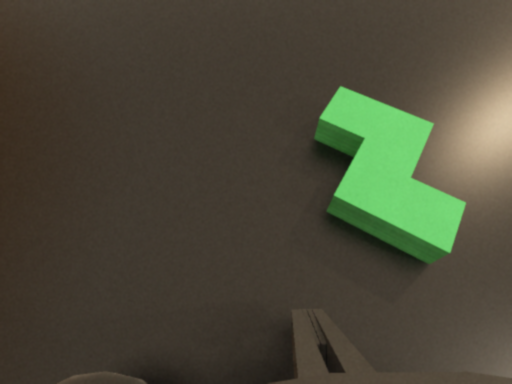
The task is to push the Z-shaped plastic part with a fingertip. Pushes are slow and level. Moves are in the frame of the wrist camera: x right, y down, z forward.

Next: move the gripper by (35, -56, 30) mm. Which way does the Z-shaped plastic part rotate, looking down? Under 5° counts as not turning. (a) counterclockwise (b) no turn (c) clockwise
b
